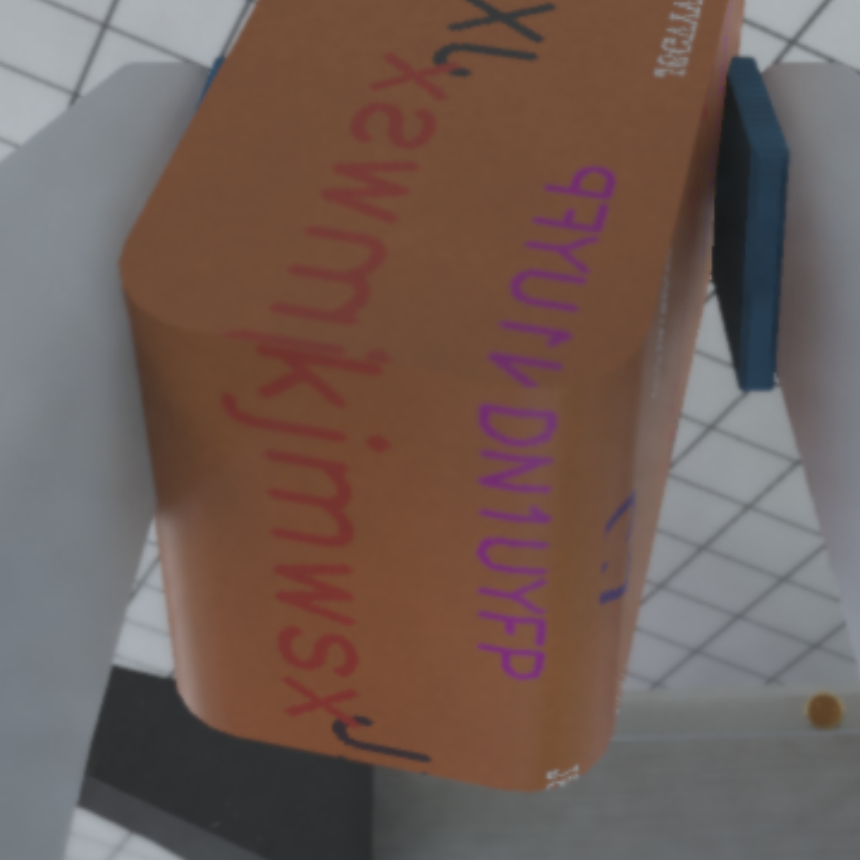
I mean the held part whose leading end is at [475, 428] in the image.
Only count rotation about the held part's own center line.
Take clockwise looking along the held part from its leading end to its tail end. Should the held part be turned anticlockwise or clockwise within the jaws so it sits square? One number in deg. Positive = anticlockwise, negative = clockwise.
-13

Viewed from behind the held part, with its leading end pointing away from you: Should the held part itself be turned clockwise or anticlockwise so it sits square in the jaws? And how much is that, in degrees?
13° anticlockwise
